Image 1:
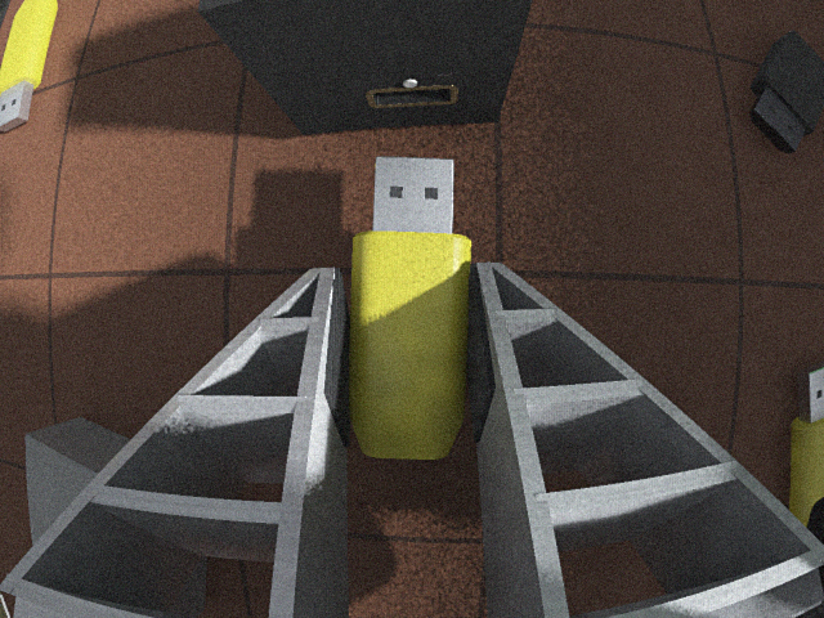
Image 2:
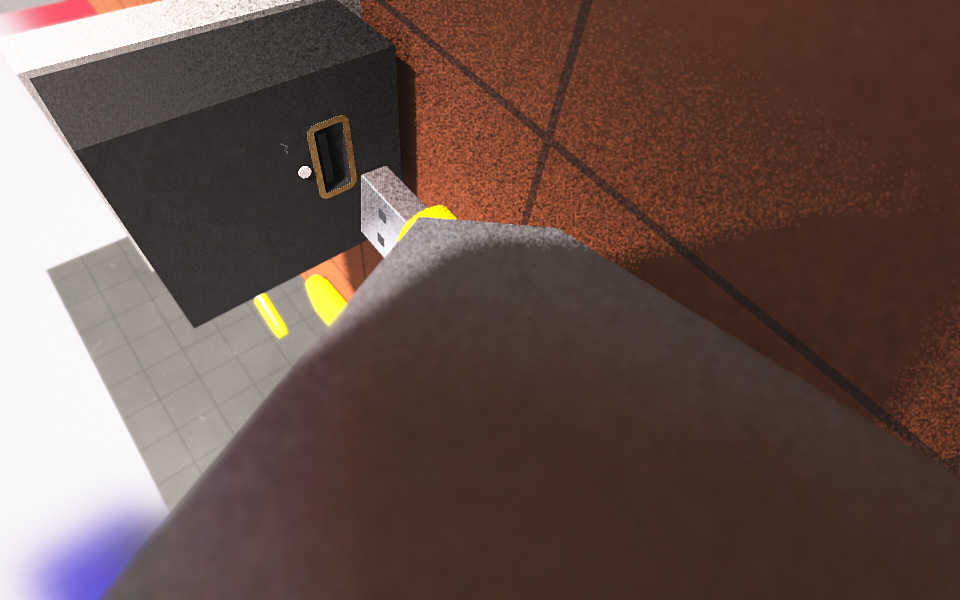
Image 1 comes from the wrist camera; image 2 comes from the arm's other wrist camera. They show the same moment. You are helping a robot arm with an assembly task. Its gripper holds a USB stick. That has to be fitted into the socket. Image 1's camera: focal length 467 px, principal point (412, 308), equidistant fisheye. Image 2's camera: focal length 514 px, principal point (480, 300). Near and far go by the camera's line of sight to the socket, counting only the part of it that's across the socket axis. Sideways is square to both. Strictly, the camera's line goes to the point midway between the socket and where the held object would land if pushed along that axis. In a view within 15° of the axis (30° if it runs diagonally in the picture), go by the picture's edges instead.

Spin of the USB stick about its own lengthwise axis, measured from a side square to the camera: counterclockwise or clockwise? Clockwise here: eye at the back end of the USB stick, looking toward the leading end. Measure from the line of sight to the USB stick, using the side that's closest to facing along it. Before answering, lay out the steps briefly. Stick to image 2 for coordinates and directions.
Across its leading end, its midline runs from (360, 204) to (384, 194)
Square to the camera, that would run from (361, 208) to (383, 189)
So it's rolled about 31° clockwise
Answer: clockwise

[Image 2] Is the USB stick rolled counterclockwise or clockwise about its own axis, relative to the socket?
clockwise

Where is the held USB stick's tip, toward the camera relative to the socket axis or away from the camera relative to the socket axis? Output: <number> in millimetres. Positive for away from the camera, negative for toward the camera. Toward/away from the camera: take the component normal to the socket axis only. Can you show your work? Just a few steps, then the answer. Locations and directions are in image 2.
Image 2: leading end at (372, 199), socket at (333, 159)
Image 1: leading end at (414, 161), socket at (412, 96)
Let g be the gap along the axis, d the offset away from image 2's camera, and s the offset to the right in image 2
s ≈ 0.0 mm
In image 2 it looks 8.0 mm out along the axis: 0.71 g + 0.71 d = 8.0
In image 1 it looks 0.0 mm across the axis (right is positive): -0.86 d + 0.5 s = 0.0
Solving: g = 11.3 mm, d = 0.0 mm
Answer: 0.0

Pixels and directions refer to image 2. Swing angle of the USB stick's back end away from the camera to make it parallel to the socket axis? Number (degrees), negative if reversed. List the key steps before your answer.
Leading end at (372, 199)
10 mm back along its center line: (411, 241)
If it were straight, that would be at (410, 238)
The difference has a component of 2.4 px away from the camera
At about 3.82 px/mm, that's 2.4 / 3.82 = 0.6 mm
Its back end leans asin(0.6 / 10) = 3° that way, so its leading end points toward the camera
Answer: -3
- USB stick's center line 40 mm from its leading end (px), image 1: (406, 417)
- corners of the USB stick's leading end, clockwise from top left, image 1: (375, 155), (454, 158), (451, 166), (377, 164)
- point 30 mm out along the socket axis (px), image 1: (419, 279)
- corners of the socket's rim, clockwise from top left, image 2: (313, 132), (342, 121), (351, 182), (326, 193)
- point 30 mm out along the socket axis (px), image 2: (447, 275)
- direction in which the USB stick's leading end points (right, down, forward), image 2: [-0.64, -0.69, 0.34]
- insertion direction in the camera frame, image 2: [-0.64, -0.65, 0.40]
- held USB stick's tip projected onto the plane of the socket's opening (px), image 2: (333, 159)
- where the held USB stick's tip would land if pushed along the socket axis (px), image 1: (412, 96)
